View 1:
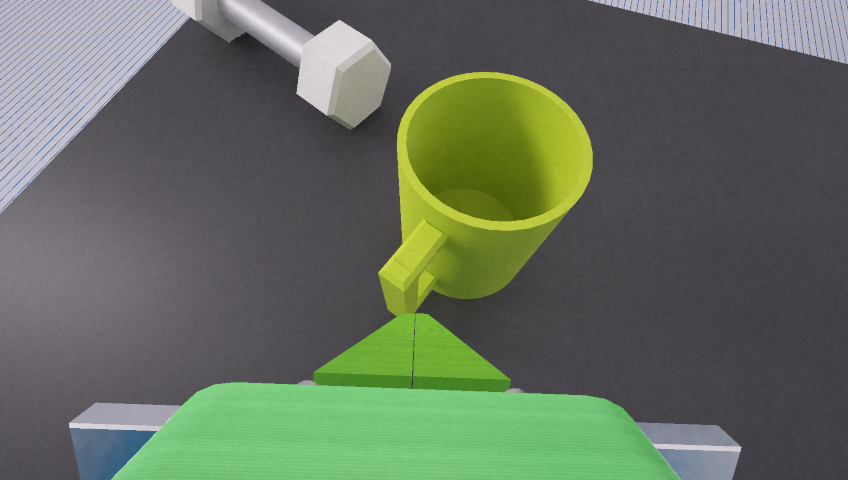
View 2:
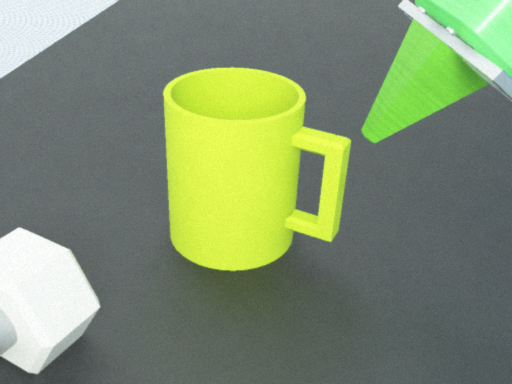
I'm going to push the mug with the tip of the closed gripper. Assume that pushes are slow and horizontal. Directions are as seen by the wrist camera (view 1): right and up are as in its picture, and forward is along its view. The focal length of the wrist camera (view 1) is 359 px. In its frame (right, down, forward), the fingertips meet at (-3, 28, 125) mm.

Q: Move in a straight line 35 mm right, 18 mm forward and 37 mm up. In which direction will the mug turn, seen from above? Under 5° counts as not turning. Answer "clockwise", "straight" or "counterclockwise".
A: counterclockwise
